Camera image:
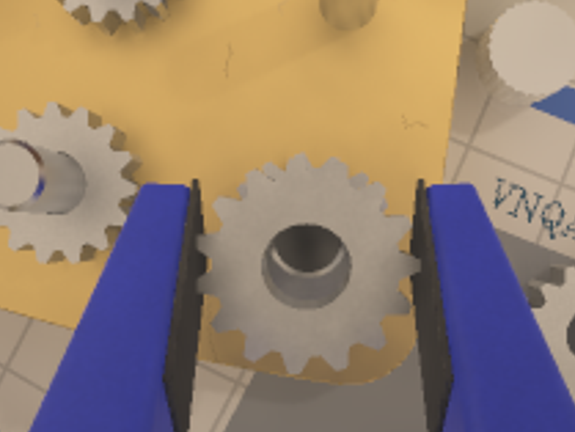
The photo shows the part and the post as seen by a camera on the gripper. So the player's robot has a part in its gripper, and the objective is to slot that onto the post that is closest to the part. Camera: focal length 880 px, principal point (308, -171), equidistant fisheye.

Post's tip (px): (307, 240)
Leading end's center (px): (308, 261)
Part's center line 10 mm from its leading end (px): (306, 266)
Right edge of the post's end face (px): (341, 240)
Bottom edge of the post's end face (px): (307, 272)
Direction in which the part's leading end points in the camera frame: [0.02, 0.41, 0.91]
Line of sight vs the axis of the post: 1.5°
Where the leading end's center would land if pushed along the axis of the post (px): (308, 260)
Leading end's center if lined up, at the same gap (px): (307, 240)
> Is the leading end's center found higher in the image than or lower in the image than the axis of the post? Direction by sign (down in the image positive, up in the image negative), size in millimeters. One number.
2.8
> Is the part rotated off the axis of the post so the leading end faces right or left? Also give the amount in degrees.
Right, 1.1°
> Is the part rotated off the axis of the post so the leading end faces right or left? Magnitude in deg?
Right, 1.1°
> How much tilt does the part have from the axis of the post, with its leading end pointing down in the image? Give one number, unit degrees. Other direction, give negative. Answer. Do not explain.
-1.1
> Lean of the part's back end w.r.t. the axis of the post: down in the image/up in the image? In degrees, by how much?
Down, 1.1°
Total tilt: 1.6°
